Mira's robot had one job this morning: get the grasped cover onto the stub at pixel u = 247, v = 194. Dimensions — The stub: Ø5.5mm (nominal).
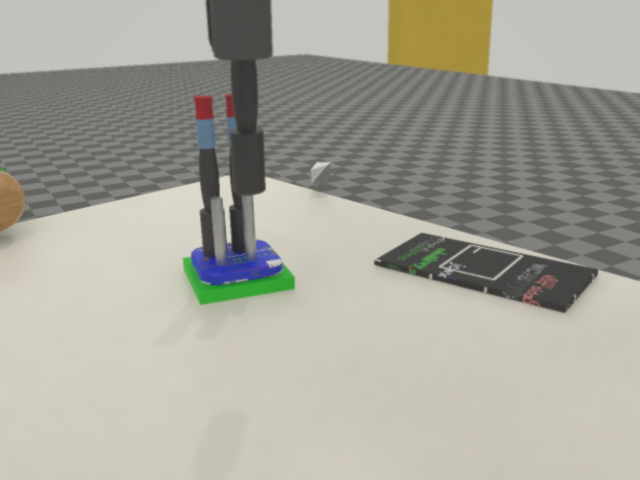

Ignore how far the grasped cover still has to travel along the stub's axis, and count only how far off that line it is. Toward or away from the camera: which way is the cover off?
Toward the camera

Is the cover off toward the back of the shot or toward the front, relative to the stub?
Toward the front

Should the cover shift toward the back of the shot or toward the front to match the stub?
Toward the back

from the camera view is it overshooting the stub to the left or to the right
to the right

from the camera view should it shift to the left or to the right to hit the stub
to the left
